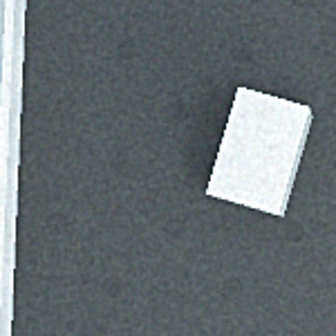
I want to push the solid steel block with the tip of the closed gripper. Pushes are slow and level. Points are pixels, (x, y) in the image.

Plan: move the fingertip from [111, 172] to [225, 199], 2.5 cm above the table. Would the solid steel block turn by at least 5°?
Yes

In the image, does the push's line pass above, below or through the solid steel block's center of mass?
Below it

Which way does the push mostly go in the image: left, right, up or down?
right
